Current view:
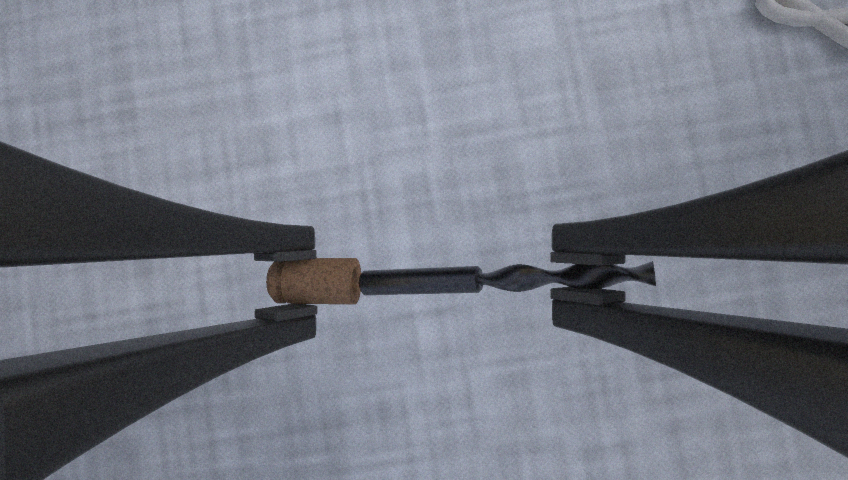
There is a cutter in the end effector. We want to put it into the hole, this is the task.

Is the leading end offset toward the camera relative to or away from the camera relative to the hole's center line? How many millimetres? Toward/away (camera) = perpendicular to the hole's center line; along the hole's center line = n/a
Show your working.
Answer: Leading end at (363, 282), hole at (355, 281)
Gap along the axis ≈ 3.2 mm
Pushed straight in, it lands at (351, 282)
Its miss has a component of 3.9 px toward the camera
Scale that way ≈ 1.01 px/mm
Offset = 3.9 / 1.01 = 3.9 mm
Final answer: 3.9 mm toward
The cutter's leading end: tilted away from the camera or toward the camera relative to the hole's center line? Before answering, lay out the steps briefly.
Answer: If it were straight, the cutter would be seen about 75° from end-on
It's seen about 64° from end-on
Its back end leans 75 - 64 = 11° toward the camera, so its leading end points away from the camera
Final answer: away
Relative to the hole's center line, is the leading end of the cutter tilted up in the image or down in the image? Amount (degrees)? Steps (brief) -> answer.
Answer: Leading end at (363, 282)
50 mm back along its center line: (553, 276)
If it were straight, that would be at (553, 284)
The difference has a component of 7.5 px up in the image
At about 4.06 px/mm, that's 7.5 / 4.06 = 1.8 mm
Its back end leans asin(1.8 / 50) = 2° that way, so its leading end points down in the image
Final answer: 2° down
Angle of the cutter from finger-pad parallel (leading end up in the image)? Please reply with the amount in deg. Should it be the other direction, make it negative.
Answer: -3
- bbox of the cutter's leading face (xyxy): [358, 273, 367, 293]
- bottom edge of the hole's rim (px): (355, 293)
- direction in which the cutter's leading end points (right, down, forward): [-0.94, 0.06, 0.33]
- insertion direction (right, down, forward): [-0.99, 0.00, 0.14]
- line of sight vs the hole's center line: 74°
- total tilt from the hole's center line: 12°
